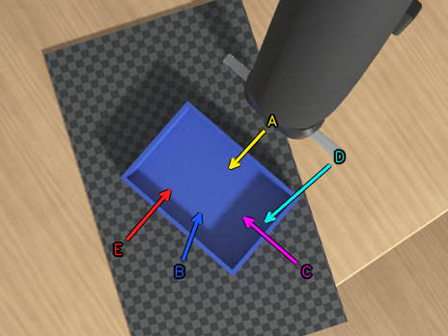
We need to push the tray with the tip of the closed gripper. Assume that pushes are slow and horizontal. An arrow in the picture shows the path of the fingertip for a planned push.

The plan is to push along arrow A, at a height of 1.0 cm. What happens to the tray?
It slides along with almost no turn.
